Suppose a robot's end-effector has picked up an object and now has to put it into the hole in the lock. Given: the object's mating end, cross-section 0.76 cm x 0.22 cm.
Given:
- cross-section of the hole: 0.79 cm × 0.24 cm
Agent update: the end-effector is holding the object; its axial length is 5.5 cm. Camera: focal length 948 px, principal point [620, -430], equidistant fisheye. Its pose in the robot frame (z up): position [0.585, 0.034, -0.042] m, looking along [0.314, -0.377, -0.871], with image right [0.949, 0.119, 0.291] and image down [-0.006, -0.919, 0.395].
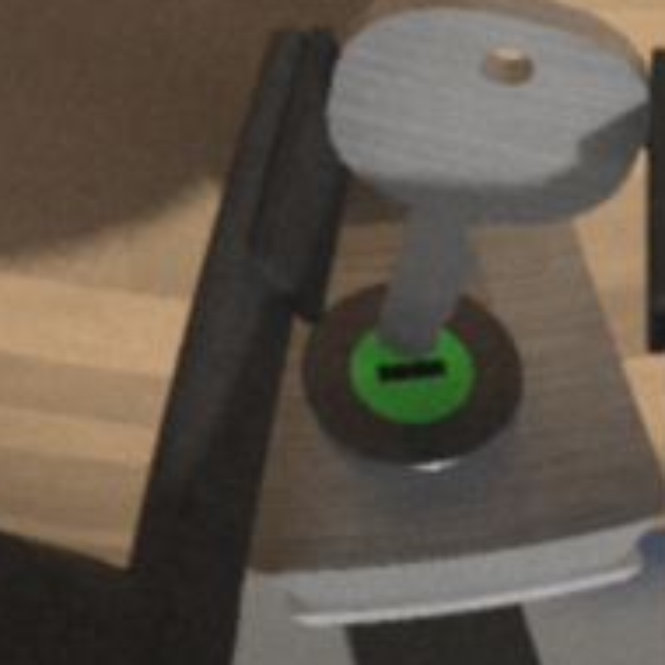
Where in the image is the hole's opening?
[411, 370]
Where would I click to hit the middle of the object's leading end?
[408, 350]
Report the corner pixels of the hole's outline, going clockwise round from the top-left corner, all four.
[375, 365], [443, 357], [448, 375], [378, 383]
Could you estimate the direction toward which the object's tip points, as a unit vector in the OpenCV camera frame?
[-0.28, 0.93, 0.22]
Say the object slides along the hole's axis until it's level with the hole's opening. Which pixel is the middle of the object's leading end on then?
[411, 370]
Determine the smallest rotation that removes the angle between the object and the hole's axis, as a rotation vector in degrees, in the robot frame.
[6, 0, 12]
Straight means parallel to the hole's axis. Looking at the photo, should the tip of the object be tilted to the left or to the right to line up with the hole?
To the right.
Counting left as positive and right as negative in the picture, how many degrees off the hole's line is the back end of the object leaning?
-12°
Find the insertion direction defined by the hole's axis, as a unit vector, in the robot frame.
[0.00, -1.00, 0.00]
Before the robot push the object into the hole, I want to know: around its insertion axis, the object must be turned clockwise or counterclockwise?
Counterclockwise
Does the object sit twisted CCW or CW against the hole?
It sits twisted 17° CW.
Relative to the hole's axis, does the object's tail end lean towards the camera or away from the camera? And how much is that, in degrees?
6 degrees away
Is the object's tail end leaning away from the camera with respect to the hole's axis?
Yes
